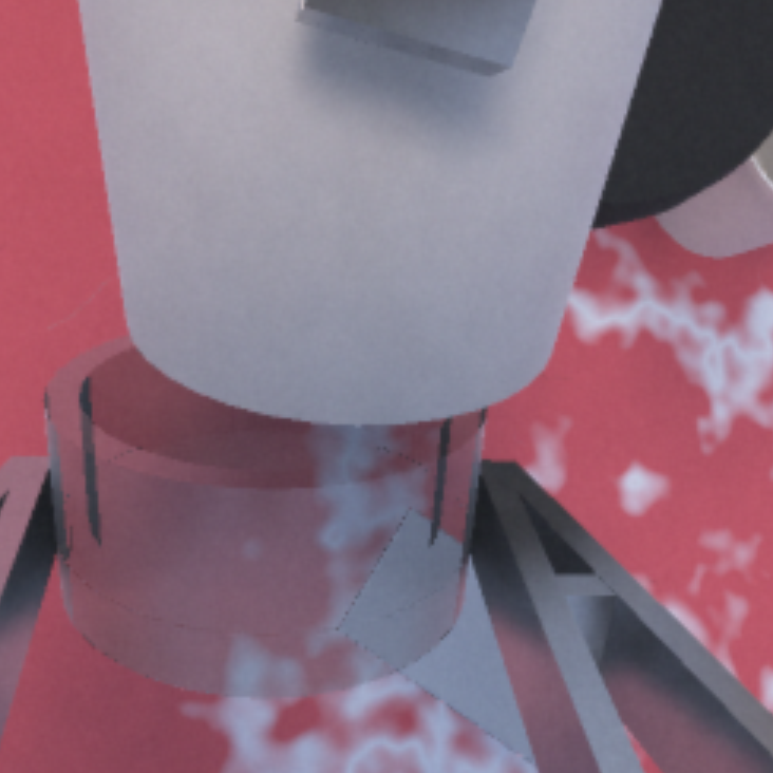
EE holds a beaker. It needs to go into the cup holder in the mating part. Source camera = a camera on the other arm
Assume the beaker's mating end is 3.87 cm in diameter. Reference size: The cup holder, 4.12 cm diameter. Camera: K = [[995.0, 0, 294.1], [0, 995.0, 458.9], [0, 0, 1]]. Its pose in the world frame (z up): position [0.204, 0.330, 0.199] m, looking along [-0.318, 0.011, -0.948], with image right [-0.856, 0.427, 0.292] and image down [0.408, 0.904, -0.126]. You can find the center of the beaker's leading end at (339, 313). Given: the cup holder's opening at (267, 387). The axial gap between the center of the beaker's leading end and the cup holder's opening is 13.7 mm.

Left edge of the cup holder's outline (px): (83, 381)
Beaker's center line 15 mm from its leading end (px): (351, 150)
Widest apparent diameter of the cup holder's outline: 373 px
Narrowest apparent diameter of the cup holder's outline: 141 px
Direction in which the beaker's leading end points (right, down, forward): [-0.04, 0.83, 0.56]
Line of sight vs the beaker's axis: 65 deg
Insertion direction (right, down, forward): [-0.03, 0.90, 0.44]
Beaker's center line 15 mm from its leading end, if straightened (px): (347, 144)
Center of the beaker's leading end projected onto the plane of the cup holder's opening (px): (332, 448)
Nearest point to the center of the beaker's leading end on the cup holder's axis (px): (269, 266)

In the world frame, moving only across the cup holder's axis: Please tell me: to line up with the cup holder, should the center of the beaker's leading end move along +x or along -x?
-x

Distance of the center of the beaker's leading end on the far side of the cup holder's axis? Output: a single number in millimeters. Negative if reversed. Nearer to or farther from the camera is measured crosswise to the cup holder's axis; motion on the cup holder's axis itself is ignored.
-15.4

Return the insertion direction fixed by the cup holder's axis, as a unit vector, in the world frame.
[0.25, 0.81, -0.54]

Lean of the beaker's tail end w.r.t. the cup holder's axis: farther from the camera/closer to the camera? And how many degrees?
8 deg closer

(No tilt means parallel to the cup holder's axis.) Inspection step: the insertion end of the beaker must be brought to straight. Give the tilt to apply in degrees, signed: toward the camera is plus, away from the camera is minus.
8°

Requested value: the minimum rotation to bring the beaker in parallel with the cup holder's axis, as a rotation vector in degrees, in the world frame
[7, -3, -1]

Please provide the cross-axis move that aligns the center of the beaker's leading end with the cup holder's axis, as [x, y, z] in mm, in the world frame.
[-1.4, -9.1, -14.2]
